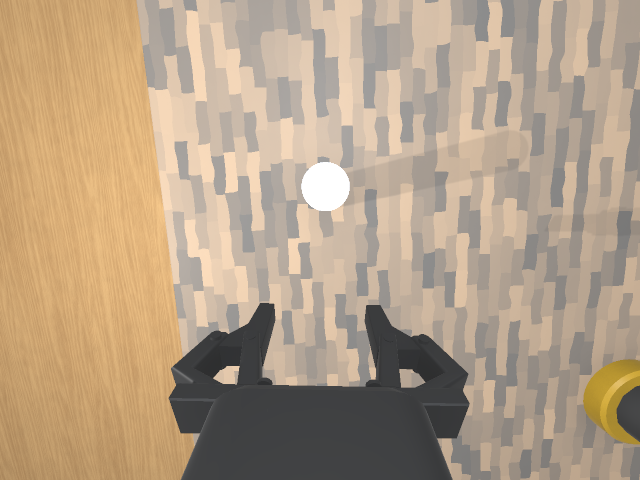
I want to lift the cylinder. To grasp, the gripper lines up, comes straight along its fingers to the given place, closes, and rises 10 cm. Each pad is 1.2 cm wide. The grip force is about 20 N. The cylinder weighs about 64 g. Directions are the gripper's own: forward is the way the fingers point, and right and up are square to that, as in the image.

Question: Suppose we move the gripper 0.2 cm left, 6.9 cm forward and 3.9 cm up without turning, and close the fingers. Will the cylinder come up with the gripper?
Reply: No
